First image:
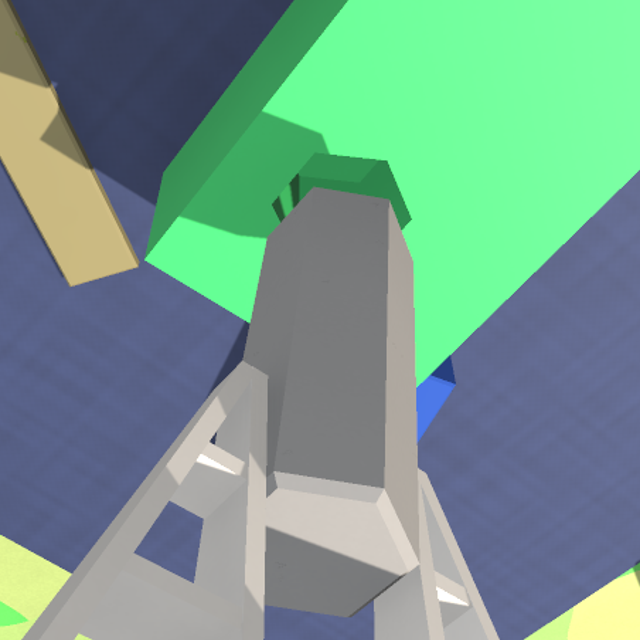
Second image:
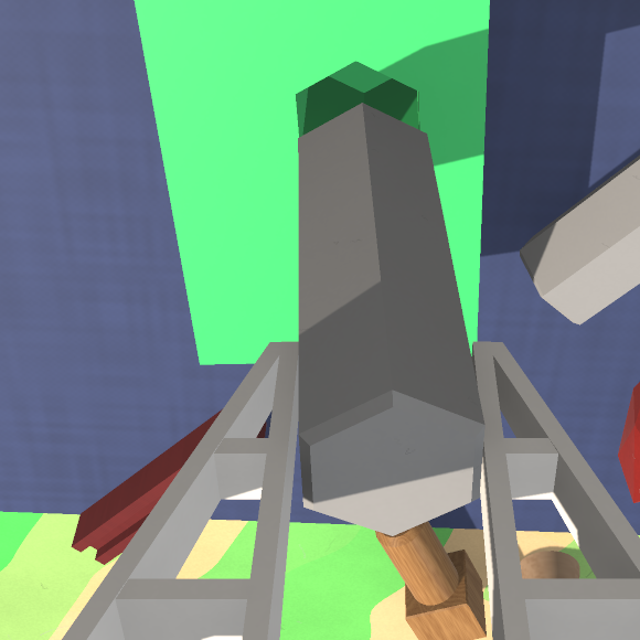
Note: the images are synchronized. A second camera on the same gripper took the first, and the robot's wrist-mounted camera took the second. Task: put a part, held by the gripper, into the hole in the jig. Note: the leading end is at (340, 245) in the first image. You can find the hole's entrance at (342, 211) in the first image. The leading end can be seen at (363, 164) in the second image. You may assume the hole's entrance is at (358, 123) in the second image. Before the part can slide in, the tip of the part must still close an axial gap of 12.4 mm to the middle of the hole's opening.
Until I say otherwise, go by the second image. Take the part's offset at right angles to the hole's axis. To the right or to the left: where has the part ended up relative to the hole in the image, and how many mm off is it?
To the right, 1 mm
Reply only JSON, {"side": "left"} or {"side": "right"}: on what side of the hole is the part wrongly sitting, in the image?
{"side": "right"}
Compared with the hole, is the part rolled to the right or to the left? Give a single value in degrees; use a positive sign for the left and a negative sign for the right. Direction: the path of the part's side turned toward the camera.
-1
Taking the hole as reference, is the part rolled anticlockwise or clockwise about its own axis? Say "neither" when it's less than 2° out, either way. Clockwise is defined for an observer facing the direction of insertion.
neither
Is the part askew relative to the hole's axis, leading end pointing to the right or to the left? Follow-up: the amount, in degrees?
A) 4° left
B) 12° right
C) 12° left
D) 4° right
A
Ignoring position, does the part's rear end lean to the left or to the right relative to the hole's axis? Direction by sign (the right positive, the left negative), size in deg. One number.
4
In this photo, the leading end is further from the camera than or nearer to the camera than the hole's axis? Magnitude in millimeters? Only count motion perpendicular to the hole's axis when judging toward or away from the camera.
0 mm
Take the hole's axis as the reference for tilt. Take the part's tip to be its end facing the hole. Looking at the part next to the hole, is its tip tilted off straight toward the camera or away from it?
Its tip is tilted off away from the camera.
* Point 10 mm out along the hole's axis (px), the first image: (344, 241)
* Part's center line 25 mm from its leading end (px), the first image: (333, 334)
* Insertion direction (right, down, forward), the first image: [-0.02, -0.57, 0.82]
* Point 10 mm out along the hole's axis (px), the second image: (357, 155)
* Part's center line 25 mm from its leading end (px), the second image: (371, 253)
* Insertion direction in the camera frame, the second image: [0.00, -0.61, 0.79]
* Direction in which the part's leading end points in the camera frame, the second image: [-0.07, -0.58, 0.81]
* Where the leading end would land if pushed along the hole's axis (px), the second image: (364, 124)
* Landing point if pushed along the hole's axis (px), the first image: (338, 208)
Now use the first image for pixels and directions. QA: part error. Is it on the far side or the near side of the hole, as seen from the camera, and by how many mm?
Near side, 1 mm
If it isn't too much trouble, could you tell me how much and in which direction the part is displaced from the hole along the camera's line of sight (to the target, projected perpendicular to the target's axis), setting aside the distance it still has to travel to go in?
1 mm toward the camera
